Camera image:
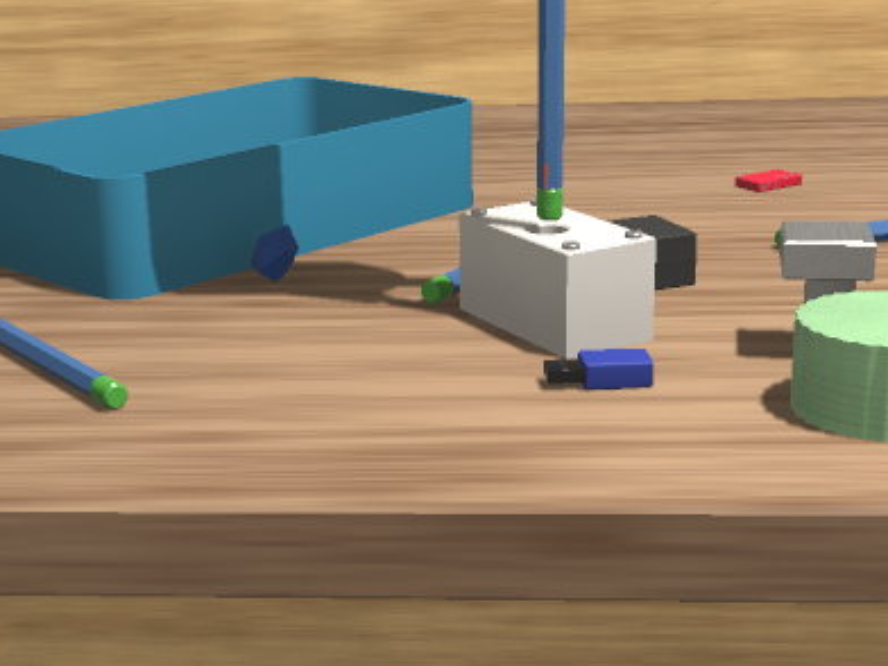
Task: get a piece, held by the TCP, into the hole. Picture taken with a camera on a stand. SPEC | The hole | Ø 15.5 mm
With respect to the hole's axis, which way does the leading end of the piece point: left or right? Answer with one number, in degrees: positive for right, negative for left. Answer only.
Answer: 0

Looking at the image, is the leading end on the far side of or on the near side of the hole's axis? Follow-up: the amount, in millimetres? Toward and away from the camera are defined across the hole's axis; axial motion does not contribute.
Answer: Hard to tell from this view: probably between 4 mm to the near side and 11 mm to the far side. A closer look or another angle would help.

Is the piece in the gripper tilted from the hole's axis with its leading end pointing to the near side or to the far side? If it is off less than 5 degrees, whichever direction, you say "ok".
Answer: ok
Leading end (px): x=549, y=218
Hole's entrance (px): x=546, y=228
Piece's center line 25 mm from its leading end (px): x=550, y=150
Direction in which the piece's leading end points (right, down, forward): [0.04, 0.94, 0.33]
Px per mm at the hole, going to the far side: 0.7
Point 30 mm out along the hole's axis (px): x=547, y=147
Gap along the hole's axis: 4 mm
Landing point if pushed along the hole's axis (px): x=549, y=228
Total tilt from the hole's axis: 0 degrees
